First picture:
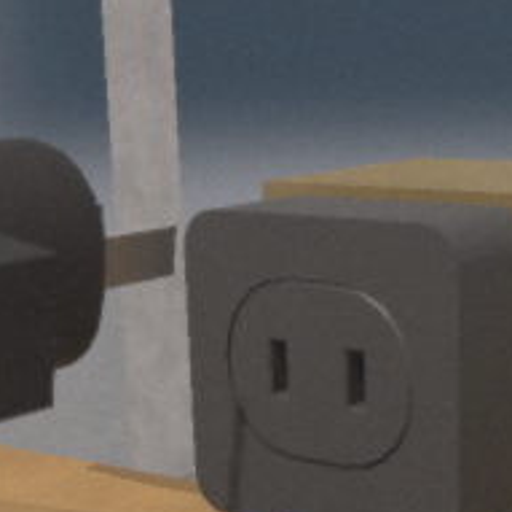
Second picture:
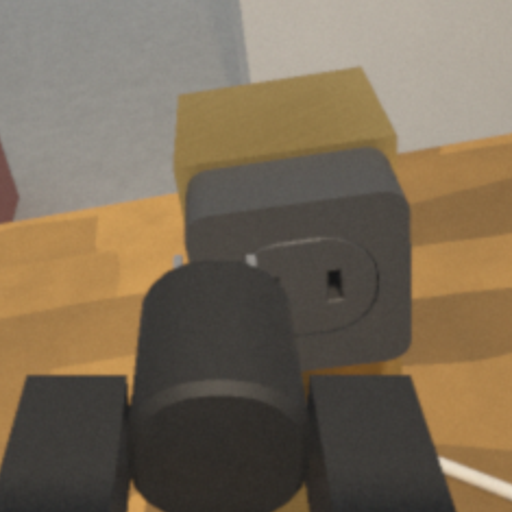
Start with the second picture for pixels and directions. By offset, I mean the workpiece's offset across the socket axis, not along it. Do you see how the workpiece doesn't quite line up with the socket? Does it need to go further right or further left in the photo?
It needs to go further right.

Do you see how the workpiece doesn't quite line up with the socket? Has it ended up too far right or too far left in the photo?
It's ended up too far left.

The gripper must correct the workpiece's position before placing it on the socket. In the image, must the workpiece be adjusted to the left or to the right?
To the right

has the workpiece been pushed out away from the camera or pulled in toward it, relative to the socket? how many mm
pulled in toward the camera, 18.6 mm

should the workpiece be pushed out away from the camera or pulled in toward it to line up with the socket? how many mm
pushed out away from the camera, 18.6 mm

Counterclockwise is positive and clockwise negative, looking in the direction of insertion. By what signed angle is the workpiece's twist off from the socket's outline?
-9.3°

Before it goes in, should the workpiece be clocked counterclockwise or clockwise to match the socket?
counterclockwise
